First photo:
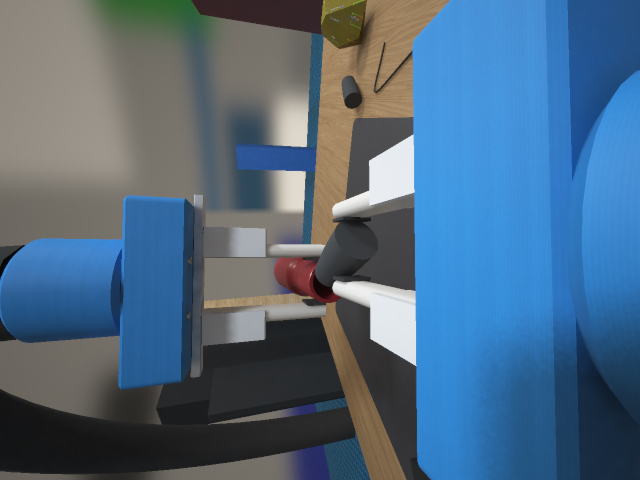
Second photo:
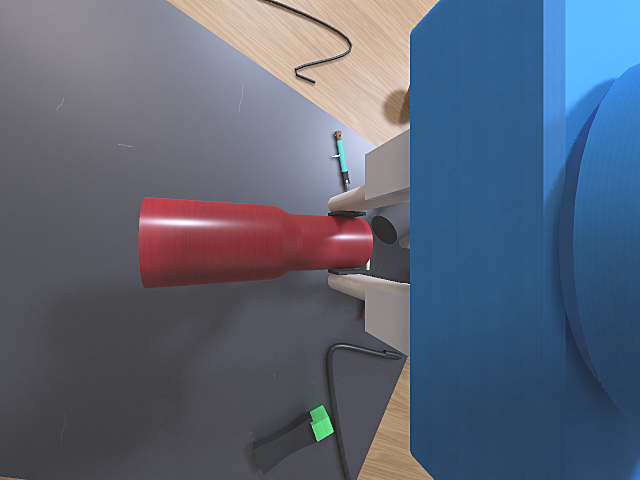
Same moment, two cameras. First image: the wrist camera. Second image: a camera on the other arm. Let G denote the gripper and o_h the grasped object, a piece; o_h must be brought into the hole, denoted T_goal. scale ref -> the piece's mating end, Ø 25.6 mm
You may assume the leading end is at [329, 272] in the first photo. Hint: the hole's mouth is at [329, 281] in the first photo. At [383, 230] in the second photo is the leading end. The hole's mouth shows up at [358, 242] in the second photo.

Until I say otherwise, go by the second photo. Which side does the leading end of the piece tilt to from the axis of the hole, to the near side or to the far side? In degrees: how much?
Near side, 3 degrees

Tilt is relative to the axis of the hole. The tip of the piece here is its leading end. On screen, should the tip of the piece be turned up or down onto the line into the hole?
up

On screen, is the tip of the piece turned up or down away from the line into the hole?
down

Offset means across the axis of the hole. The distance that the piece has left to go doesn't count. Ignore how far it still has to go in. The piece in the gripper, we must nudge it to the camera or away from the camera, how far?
Away from the camera, 6.2 mm.

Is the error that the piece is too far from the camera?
No

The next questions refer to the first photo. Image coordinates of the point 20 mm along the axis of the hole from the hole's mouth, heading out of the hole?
[340, 285]

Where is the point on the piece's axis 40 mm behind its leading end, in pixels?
[354, 242]

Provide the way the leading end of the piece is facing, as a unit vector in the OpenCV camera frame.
[-0.35, 0.53, 0.77]

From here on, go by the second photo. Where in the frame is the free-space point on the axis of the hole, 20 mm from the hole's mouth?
[382, 242]

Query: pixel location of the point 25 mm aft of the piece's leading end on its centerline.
[407, 212]

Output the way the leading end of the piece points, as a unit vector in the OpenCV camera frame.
[-0.75, 0.51, -0.41]

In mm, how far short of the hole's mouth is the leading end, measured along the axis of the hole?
15.5 mm

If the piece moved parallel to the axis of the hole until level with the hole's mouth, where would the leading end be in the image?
[364, 229]

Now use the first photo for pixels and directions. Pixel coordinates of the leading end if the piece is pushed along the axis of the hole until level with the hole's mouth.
[321, 271]
